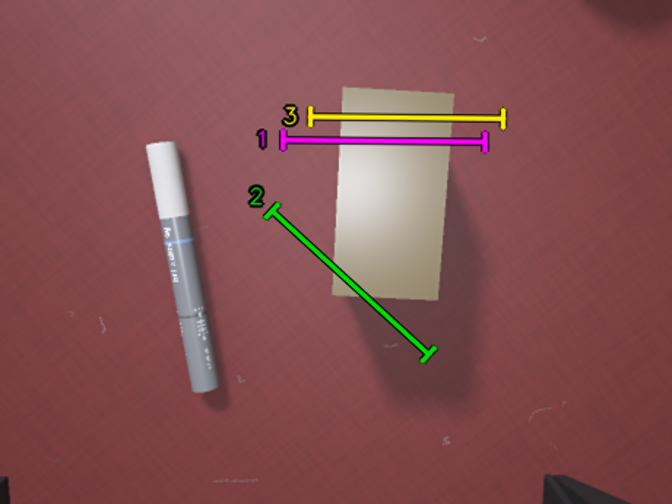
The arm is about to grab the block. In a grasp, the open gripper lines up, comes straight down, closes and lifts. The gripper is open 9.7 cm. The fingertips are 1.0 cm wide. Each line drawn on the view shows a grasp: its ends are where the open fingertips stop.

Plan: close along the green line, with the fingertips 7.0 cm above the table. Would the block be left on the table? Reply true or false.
true
